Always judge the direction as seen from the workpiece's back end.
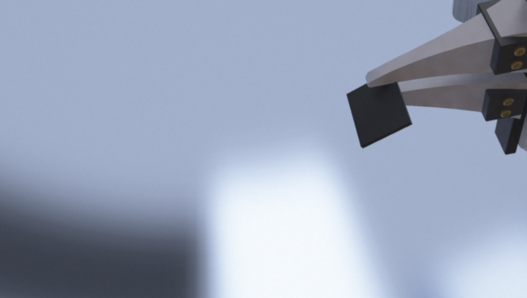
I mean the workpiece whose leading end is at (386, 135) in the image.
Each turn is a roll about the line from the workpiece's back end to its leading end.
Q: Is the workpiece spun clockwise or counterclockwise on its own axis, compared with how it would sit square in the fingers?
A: clockwise

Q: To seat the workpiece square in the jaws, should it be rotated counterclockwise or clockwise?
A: counterclockwise
